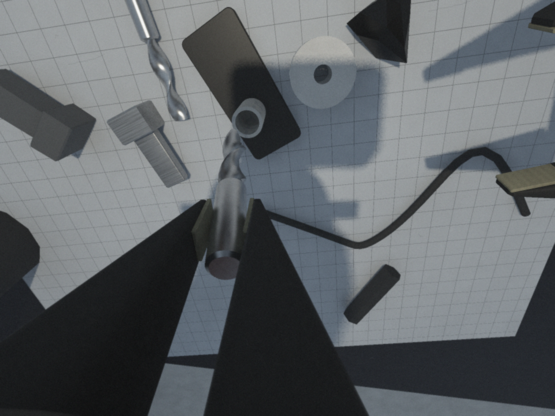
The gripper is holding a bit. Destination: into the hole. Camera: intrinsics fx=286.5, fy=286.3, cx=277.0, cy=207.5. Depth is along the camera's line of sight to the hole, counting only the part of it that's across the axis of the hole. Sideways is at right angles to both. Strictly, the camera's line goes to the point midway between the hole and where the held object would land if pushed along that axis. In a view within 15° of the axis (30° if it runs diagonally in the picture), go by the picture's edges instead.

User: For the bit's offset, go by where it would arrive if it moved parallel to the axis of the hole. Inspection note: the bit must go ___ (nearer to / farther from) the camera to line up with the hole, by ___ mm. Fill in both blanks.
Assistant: Nearer to, 4.8 mm
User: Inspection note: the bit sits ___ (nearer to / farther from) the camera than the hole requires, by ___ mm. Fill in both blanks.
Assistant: Farther from, 4.8 mm
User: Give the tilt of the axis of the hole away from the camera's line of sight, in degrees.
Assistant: 14°
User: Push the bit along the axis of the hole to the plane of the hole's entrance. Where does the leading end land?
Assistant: [241, 128]
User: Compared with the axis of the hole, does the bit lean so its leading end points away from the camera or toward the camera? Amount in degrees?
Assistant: Toward, 3°
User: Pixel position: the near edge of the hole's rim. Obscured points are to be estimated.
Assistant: [252, 111]
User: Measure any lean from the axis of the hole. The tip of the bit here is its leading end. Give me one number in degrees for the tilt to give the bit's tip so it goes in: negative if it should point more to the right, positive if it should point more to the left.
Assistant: -9°
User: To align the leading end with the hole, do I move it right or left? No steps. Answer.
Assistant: Right
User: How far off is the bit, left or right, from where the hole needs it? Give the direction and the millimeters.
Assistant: 1.7 mm left
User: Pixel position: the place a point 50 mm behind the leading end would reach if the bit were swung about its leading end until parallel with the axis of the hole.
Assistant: [215, 175]
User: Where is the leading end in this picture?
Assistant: [235, 138]
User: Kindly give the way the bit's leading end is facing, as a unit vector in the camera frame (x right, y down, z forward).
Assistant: [-0.09, -0.59, 0.81]
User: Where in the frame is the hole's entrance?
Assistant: [247, 122]
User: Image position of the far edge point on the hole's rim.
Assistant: [241, 133]
